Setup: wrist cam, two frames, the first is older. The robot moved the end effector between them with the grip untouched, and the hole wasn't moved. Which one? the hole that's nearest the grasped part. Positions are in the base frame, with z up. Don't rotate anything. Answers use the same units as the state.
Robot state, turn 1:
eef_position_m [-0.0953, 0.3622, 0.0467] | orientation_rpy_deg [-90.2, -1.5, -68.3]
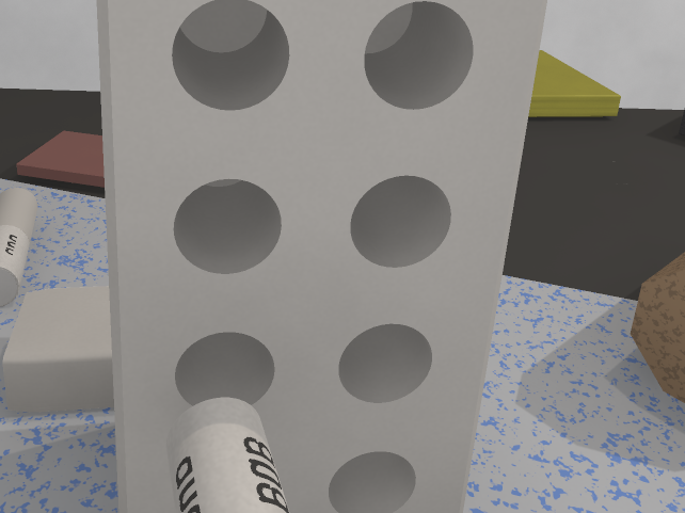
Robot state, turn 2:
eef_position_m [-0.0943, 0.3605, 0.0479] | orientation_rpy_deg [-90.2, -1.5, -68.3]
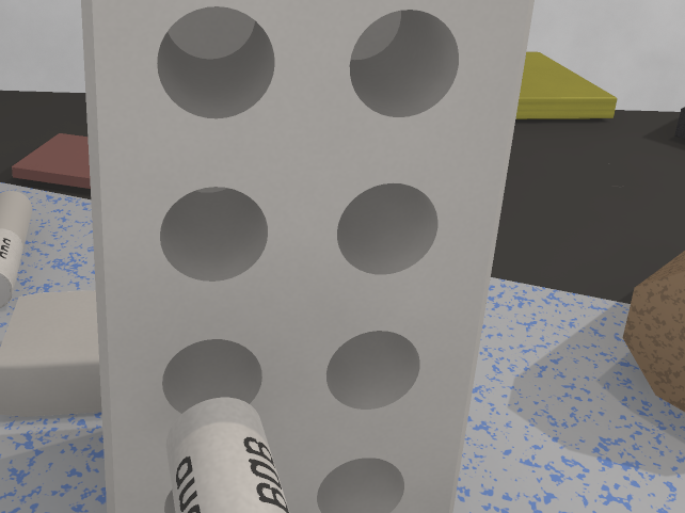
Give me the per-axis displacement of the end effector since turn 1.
[0.0010, -0.0017, 0.0012]

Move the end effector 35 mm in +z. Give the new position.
[-0.0943, 0.3605, 0.0829]
